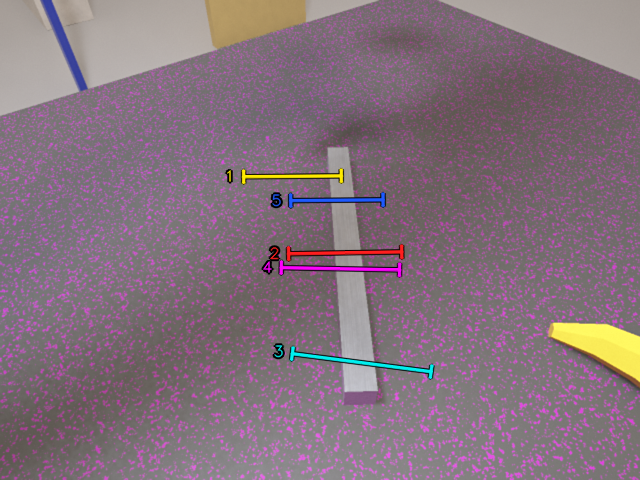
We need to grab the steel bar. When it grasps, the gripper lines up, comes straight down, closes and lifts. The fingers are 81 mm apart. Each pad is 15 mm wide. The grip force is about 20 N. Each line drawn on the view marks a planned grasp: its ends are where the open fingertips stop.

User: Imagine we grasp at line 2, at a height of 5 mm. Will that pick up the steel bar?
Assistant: Yes.
